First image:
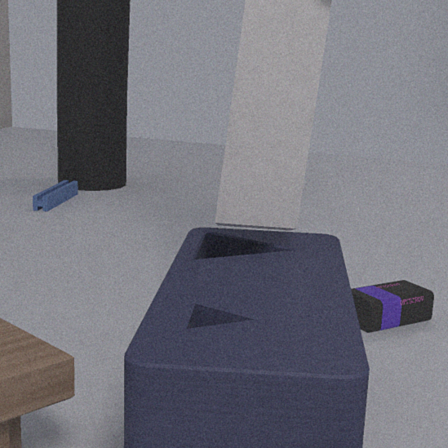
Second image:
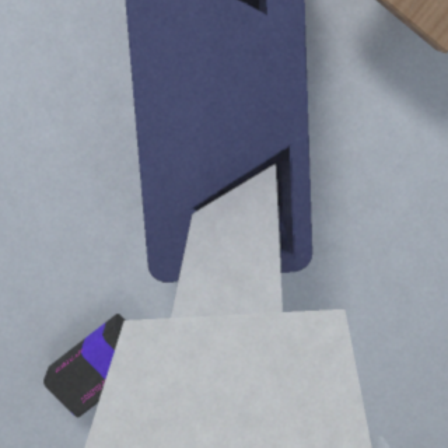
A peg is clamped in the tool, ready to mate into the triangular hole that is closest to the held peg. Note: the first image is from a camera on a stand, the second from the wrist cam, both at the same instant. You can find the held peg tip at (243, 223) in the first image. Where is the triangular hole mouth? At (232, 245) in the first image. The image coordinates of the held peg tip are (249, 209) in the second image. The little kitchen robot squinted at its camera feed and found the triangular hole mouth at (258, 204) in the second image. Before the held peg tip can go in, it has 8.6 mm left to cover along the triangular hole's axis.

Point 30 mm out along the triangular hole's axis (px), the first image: (235, 162)
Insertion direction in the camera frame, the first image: [-0.04, 0.97, 0.26]
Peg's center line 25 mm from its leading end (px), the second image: (247, 247)
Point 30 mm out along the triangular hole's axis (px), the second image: (267, 237)
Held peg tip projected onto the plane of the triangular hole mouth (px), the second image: (247, 201)
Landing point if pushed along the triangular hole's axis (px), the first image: (242, 247)
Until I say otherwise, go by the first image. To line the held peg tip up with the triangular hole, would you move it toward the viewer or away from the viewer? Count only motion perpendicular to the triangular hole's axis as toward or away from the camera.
Away
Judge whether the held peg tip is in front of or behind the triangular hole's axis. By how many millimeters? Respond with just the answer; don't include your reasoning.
In front, 1.7 mm
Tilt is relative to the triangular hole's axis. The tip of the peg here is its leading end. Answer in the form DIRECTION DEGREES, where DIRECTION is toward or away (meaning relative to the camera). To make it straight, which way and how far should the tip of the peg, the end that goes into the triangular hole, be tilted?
away 6
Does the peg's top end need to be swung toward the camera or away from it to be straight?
The top end needs to be swung toward the camera.
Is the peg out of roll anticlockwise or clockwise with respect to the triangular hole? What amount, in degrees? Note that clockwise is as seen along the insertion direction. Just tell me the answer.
Anticlockwise, 1°
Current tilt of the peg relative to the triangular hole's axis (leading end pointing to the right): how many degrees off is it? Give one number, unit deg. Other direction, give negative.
-6
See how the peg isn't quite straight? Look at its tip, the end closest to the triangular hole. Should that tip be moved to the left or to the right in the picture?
Right
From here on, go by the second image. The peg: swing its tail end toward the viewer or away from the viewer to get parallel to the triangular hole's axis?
Toward
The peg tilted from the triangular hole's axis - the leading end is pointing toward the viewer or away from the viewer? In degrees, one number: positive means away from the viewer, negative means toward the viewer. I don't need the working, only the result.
-6
